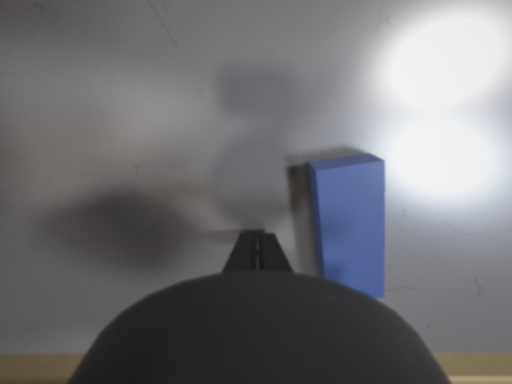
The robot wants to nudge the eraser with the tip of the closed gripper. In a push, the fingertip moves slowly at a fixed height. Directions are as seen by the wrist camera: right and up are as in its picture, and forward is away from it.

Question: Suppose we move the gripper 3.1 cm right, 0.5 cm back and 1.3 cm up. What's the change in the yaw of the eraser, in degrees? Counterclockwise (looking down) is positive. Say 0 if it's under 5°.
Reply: -19

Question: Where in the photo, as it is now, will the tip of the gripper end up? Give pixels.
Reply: [335, 211]

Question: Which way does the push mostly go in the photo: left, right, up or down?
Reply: right
